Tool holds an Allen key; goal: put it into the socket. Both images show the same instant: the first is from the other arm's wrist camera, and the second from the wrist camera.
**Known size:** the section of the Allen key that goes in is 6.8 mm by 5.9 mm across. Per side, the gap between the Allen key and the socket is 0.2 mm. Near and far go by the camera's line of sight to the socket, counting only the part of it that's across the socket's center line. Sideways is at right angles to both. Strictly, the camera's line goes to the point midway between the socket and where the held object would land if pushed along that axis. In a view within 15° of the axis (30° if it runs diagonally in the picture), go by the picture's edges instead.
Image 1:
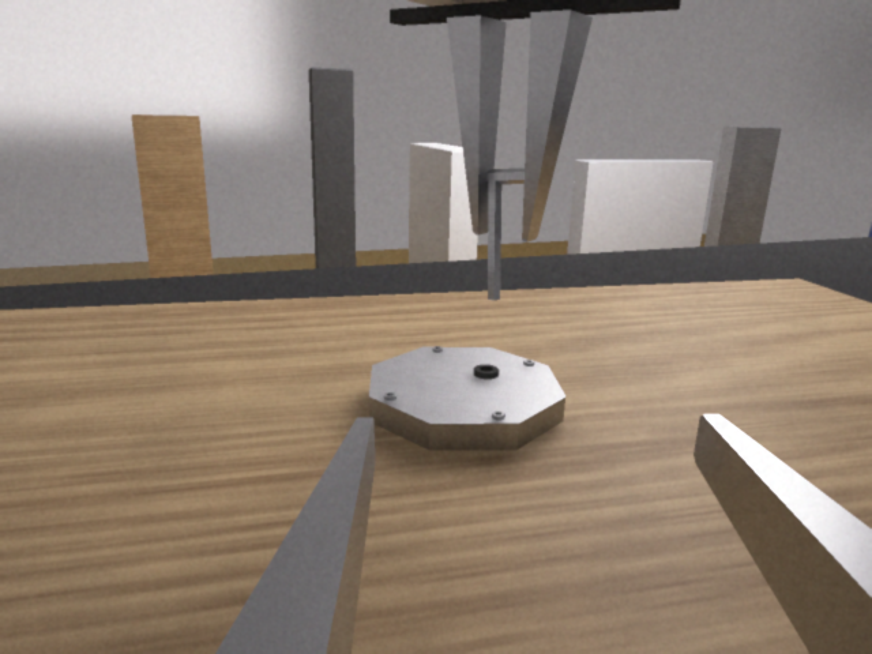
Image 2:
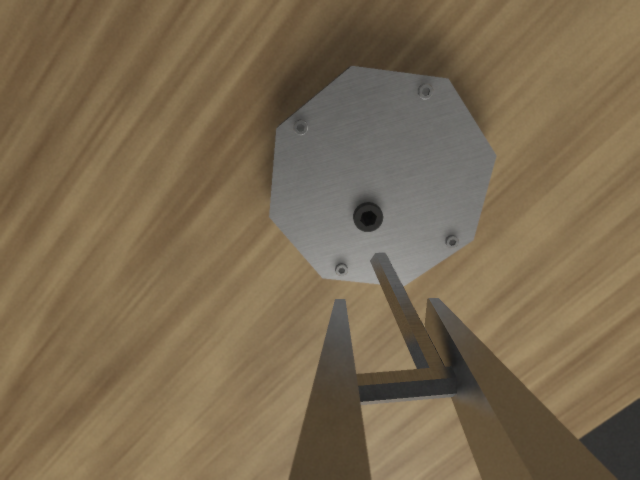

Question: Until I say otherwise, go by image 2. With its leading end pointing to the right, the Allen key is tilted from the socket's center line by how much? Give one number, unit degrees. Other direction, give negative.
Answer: -4

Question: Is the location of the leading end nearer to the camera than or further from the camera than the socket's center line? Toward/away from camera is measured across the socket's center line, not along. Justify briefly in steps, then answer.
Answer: Image 2: leading end at (379, 259), socket at (368, 218)
Image 1: leading end at (493, 299), socket at (486, 368)
Let g be the gap along the axis, d the offset away from image 2's camera, and s the offset to the right in image 2
s ≈ -1.2 mm
In image 2 it looks 14.5 mm out along the axis: 0.34 g + 0.94 d + 0.01 s = 14.5
In image 1 it looks 32.5 mm out along the axis: 0.93 g + 0.37 d + 0.06 s = 32.5
Solving: g = 33.7 mm, d = 3.2 mm
Final answer: further

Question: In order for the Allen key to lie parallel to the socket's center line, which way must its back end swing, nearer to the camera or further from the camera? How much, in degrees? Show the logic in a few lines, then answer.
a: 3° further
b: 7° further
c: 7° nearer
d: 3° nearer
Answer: Leading end at (379, 259)
50 mm back along its center line: (429, 364)
If it were straight, that would be at (409, 348)
The difference has a component of 22.0 px further from the camera
At about 3.52 px/mm, that's 22.0 / 3.52 = 6.2 mm
Its back end leans asin(6.2 / 50) = 7° that way, so its leading end points nearer to the camera
Final answer: c

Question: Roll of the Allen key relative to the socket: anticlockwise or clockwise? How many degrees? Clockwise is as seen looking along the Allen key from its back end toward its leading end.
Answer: 15° clockwise

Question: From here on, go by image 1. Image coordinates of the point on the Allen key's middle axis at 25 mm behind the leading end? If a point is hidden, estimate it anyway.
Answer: (494, 245)

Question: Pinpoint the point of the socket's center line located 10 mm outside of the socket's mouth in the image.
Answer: (487, 349)

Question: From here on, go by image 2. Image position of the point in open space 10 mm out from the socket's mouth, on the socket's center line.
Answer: (371, 226)

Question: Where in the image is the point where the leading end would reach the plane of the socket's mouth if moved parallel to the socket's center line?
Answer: (368, 226)

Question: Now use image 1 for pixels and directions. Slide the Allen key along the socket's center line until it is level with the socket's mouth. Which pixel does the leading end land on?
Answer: (490, 366)

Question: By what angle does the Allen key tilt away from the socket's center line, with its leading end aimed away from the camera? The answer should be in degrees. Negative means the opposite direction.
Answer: -8

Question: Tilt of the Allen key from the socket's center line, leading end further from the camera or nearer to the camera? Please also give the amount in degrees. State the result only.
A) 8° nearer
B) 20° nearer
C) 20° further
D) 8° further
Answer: A
